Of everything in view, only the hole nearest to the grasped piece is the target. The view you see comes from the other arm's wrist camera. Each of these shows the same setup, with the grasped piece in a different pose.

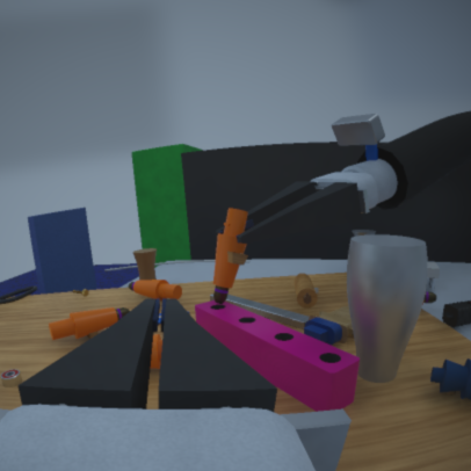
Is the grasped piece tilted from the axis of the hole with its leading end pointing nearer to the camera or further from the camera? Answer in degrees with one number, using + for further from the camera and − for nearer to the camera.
-7
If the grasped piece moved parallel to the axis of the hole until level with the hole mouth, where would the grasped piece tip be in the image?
(218, 304)
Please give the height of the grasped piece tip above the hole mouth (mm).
1.9

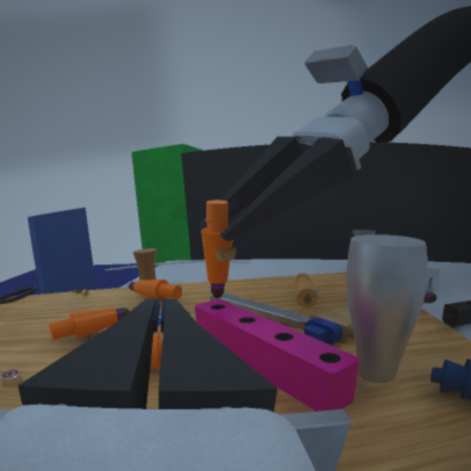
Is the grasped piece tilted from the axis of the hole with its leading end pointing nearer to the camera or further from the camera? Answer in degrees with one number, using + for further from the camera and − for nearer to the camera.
+8
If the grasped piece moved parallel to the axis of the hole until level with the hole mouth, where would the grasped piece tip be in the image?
(218, 305)
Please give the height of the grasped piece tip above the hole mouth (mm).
8.0

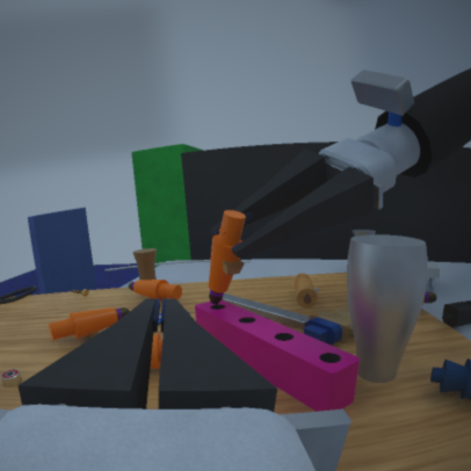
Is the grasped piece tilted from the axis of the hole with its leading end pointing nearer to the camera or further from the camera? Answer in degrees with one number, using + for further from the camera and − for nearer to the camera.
+16
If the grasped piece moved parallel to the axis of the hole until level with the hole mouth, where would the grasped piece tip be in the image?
(214, 305)
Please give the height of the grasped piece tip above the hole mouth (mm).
2.8

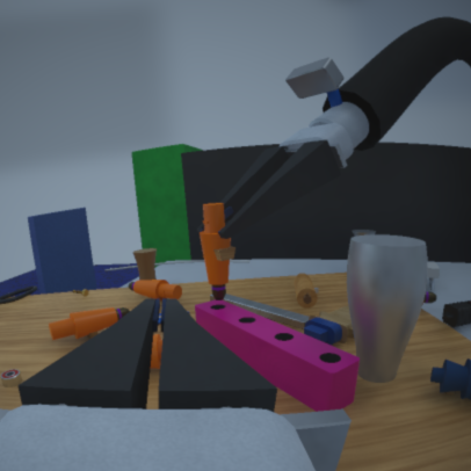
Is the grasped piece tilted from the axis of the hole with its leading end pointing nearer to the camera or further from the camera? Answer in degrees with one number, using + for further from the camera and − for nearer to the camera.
+1
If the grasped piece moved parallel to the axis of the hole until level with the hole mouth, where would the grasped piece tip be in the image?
(219, 305)
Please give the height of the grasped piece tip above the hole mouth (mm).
5.4

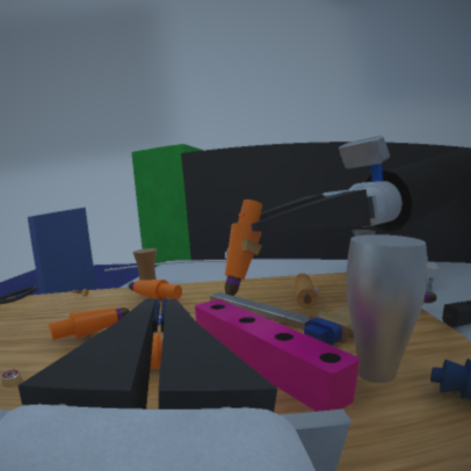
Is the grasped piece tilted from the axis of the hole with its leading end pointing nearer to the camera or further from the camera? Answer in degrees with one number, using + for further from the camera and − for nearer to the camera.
-19
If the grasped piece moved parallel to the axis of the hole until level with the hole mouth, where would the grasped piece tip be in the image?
(230, 308)
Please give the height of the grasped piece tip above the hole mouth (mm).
11.4

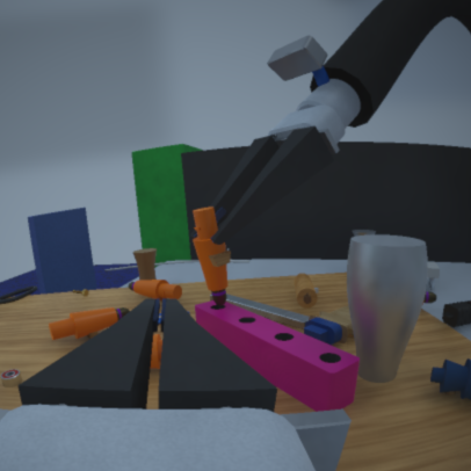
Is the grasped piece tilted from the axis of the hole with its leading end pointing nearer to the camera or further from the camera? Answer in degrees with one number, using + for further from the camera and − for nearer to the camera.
+3
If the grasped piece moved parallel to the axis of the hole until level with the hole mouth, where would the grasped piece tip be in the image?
(221, 307)
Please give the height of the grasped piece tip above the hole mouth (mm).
2.8
